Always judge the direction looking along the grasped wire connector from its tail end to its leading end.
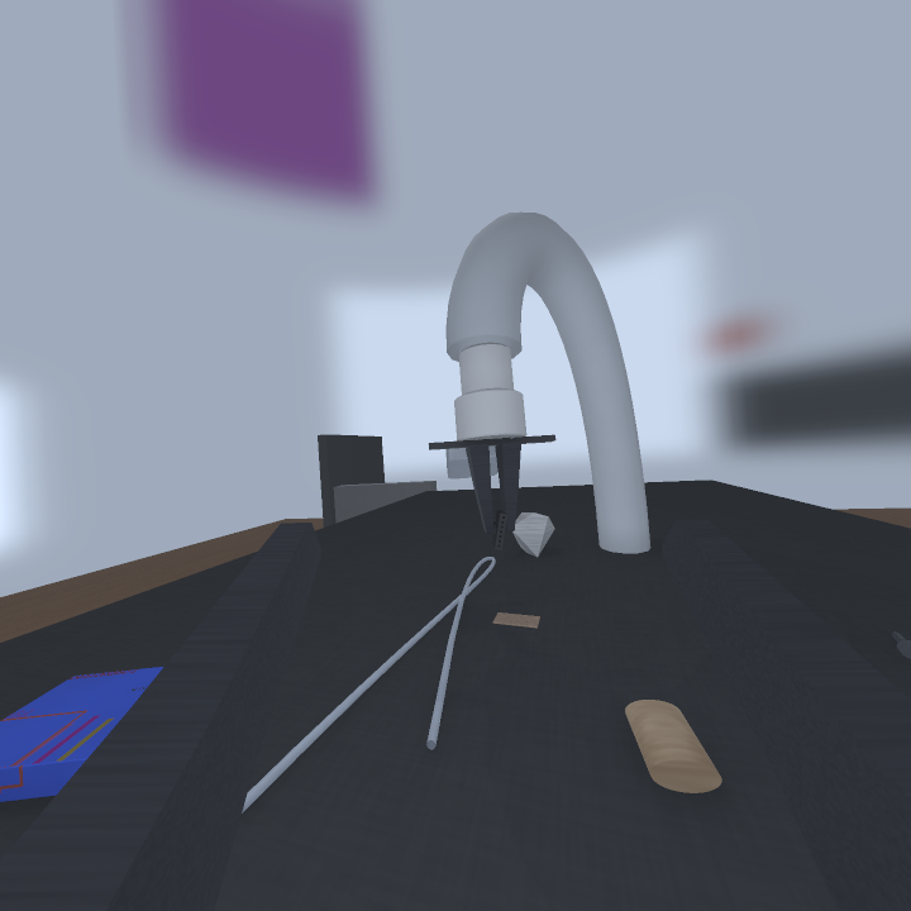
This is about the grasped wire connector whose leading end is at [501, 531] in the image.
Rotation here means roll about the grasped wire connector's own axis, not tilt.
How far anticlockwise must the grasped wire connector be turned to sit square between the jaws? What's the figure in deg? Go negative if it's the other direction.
-14
